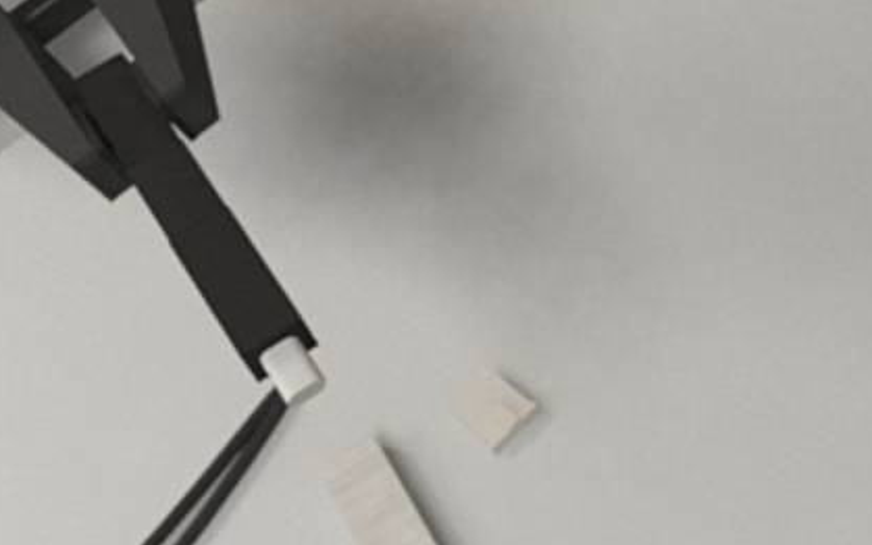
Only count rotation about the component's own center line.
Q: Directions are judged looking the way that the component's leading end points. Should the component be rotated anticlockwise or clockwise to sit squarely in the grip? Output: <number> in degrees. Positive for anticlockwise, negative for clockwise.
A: -9
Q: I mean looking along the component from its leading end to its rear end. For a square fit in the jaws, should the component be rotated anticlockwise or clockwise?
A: anticlockwise
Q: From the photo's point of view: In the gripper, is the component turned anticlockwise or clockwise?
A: clockwise
